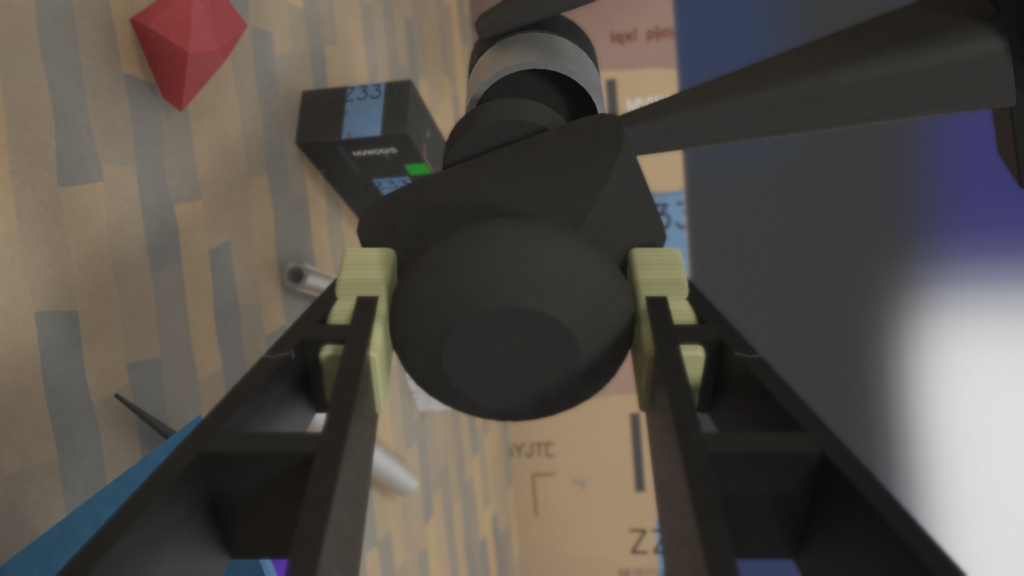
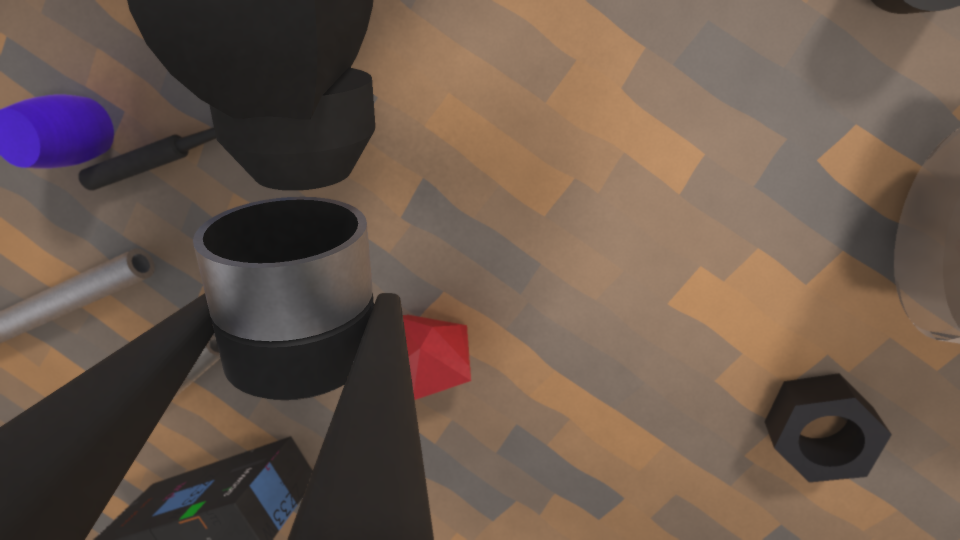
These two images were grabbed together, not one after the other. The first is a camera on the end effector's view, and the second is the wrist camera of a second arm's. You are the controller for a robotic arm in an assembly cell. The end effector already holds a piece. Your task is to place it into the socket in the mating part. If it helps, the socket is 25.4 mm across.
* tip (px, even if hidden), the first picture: (511, 140)
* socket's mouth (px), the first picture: (535, 128)
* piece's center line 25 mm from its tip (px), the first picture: (511, 212)
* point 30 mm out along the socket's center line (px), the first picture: (538, 211)
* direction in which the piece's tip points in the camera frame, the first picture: [0.00, -0.61, 0.79]
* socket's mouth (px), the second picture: (282, 228)
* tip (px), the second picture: (303, 173)
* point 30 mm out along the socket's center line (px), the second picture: (253, 42)
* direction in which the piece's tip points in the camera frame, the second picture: [-0.01, 0.88, 0.48]
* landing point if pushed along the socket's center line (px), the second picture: (309, 219)
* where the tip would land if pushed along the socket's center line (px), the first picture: (511, 118)

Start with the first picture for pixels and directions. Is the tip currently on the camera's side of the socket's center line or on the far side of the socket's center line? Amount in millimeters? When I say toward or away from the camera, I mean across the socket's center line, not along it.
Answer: 2.2 mm to the camera's side

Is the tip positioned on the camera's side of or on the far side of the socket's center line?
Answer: camera's side

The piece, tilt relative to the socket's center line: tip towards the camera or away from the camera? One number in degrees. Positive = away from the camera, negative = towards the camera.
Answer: 0

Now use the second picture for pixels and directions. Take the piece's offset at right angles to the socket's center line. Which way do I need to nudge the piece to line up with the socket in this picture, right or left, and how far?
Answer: Left, 4.7 mm

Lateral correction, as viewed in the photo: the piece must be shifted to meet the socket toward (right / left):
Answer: Left
